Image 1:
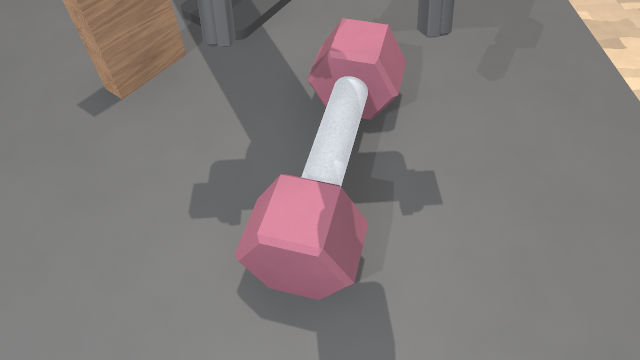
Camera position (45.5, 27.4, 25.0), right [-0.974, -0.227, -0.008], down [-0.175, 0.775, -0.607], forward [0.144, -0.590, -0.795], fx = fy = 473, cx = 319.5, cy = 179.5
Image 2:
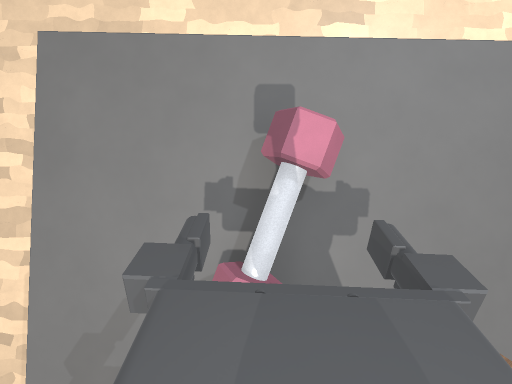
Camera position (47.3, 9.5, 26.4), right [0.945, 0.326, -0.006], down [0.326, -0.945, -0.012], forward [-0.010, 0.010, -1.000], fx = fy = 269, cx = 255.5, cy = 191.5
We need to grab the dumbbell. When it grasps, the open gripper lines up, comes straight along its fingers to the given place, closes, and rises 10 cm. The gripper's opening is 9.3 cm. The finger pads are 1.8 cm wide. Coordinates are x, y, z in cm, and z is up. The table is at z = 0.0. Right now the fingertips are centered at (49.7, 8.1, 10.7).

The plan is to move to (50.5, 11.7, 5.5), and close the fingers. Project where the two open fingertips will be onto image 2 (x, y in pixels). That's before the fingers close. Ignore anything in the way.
(246, 180) and (365, 184)

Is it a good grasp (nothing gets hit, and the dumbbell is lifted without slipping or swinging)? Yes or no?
No

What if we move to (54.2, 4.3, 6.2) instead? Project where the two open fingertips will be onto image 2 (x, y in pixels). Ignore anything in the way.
(259, 289) and (384, 294)

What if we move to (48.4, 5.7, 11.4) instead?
(170, 263) and (338, 270)
